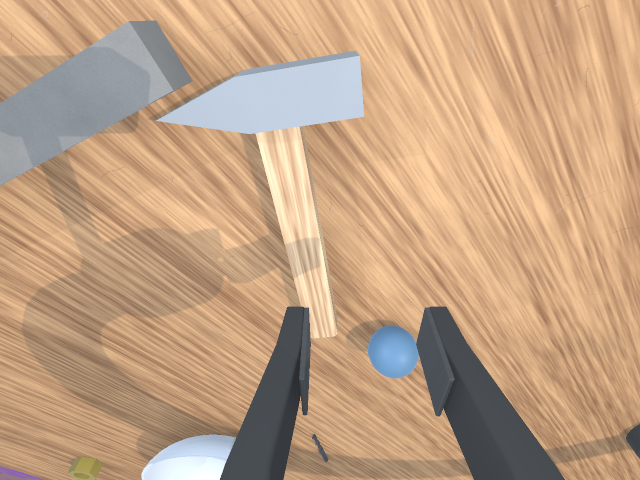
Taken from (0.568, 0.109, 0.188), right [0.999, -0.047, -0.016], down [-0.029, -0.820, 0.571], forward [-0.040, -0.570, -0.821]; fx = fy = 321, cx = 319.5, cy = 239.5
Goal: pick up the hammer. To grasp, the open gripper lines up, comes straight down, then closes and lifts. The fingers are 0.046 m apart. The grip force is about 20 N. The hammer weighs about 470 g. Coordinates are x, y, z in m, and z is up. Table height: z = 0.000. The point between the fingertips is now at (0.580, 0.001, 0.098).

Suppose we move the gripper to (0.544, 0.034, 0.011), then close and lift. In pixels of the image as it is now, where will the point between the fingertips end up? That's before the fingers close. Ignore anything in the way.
(291, 173)

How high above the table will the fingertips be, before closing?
0.011 m

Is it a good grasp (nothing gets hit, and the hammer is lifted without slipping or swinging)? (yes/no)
yes
